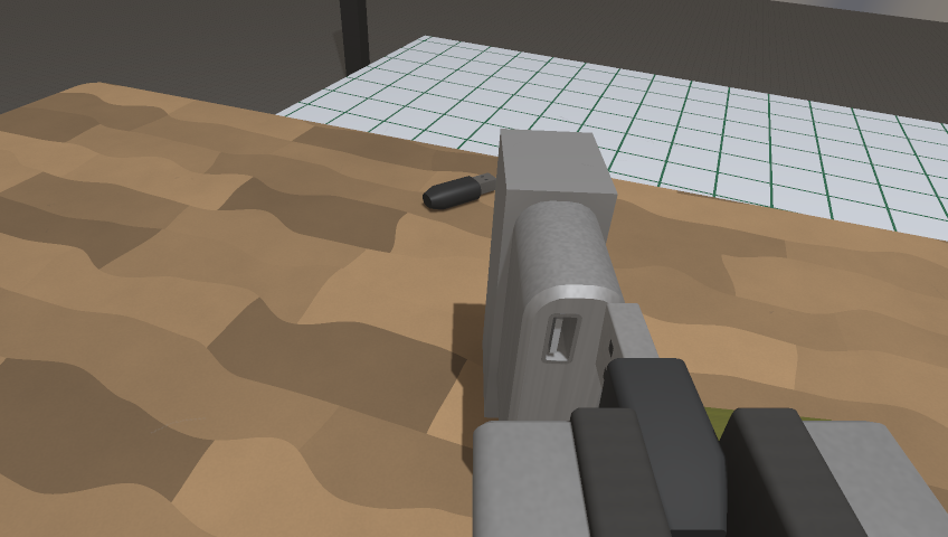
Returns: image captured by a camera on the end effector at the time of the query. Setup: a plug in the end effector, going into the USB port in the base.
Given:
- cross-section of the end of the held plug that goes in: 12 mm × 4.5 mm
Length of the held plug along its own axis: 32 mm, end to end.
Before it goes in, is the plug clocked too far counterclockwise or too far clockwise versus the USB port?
counterclockwise
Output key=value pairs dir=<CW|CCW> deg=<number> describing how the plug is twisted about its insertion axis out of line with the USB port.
dir=CCW deg=3
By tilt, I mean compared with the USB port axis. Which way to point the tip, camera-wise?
Toward the camera.
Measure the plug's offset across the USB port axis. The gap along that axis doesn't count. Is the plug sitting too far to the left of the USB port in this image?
No
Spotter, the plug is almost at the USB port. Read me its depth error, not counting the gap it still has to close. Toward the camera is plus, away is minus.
+21.3 mm
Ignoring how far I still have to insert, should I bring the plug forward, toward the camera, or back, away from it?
I should bring it back.
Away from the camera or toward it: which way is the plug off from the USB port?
toward
